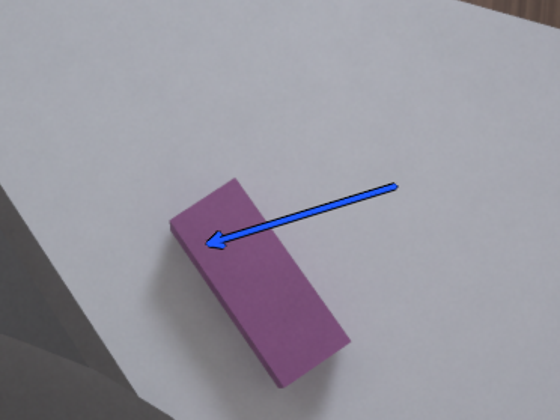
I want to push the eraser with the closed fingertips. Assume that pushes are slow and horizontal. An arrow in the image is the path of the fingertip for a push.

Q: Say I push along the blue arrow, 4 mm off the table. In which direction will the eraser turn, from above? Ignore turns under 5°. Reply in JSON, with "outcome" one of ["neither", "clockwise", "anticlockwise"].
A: {"outcome": "anticlockwise"}
